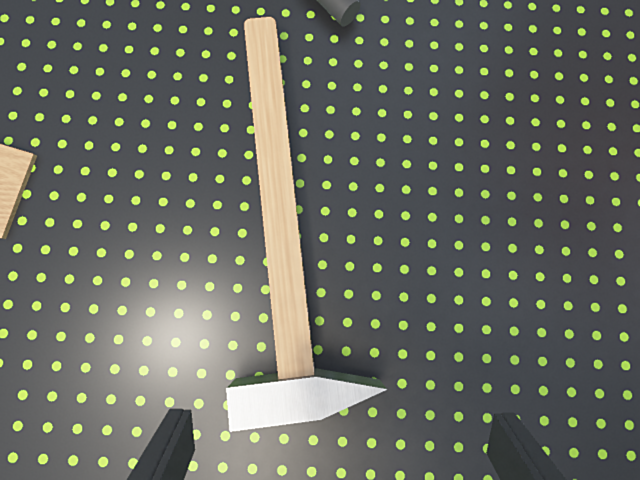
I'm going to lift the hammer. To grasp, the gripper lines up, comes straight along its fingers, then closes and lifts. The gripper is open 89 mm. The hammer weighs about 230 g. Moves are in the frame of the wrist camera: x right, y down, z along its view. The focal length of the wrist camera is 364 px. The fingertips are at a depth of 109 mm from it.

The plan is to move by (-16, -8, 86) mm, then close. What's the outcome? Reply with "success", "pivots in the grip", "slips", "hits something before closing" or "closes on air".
success

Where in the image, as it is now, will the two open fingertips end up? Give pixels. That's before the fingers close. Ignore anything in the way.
(220, 329) and (385, 332)

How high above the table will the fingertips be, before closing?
7 mm

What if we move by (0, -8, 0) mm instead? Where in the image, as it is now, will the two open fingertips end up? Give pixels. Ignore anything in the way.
(193, 403) and (489, 407)

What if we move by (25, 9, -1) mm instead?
(277, 461) and (575, 464)

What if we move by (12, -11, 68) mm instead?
(268, 334) and (450, 337)

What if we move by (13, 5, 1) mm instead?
(237, 442) and (528, 445)
